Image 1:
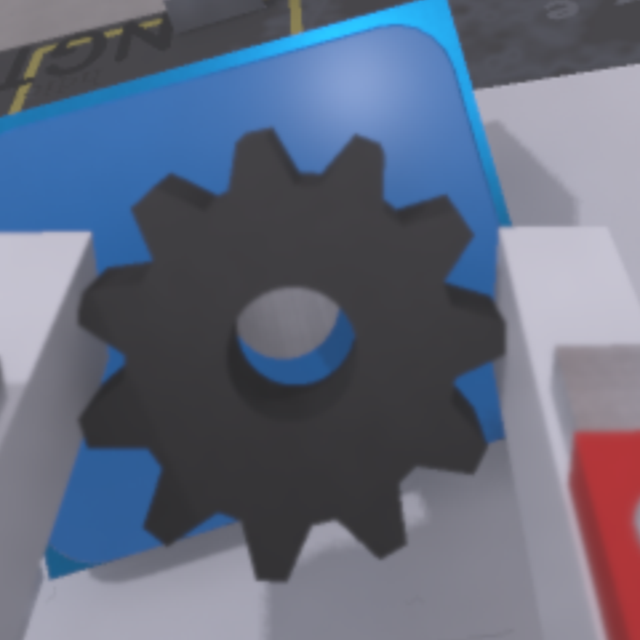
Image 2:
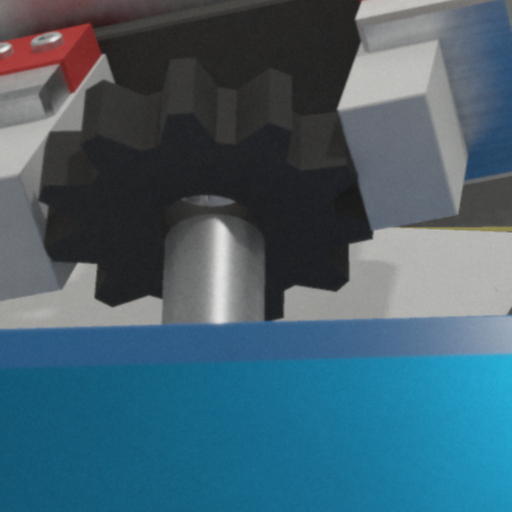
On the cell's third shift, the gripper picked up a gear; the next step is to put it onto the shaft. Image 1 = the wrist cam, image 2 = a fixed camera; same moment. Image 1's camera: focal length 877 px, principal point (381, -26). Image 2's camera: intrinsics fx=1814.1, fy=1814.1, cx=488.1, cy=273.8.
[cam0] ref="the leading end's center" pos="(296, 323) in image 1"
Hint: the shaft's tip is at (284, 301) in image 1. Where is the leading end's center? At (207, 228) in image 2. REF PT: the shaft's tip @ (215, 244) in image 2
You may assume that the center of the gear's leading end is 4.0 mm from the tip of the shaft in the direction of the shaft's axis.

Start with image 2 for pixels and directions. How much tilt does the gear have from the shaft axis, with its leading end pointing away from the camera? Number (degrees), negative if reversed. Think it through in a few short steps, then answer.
Leading end at (207, 228)
10 mm back along its center line: (209, 171)
If it were straight, that would be at (209, 168)
The difference has a component of 2.5 px further from the camera
At about 4.65 px/mm, that's 2.5 / 4.65 = 0.5 mm
Its tail end leans asin(0.5 / 10) = 3° that way, so its leading end points nearer to the camera
Answer: -3
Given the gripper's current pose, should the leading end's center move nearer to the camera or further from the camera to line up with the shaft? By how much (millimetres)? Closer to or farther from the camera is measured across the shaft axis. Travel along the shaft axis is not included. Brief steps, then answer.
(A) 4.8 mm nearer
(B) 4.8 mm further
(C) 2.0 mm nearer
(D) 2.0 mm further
Image 2: leading end at (207, 228), shaft at (215, 244)
Image 1: leading end at (296, 323), shaft at (284, 301)
Let g be the gap along the axis, d the offset away from image 2's camera, and s the offset to the right in image 2
s ≈ -1.1 mm
In image 2 it looks 2.0 mm out along the axis: 0.8 g - 0.59 d = 2.0
In image 1 it looks 1.8 mm out along the axis: 0.24 g + 0.75 d + 0.61 s = 1.8
Solving: g = 4.0 mm, d = 2.0 mm
Answer: C
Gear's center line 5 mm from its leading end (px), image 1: (294, 339)
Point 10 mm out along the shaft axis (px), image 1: (276, 324)
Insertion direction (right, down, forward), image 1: [-0.03, 0.12, 0.99]
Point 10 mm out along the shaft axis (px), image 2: (217, 183)
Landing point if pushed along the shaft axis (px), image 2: (206, 252)
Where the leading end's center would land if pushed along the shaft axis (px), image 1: (299, 314)
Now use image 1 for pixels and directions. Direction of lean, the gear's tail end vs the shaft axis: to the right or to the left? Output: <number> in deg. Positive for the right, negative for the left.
1
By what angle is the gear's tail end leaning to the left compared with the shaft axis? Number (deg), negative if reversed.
-1
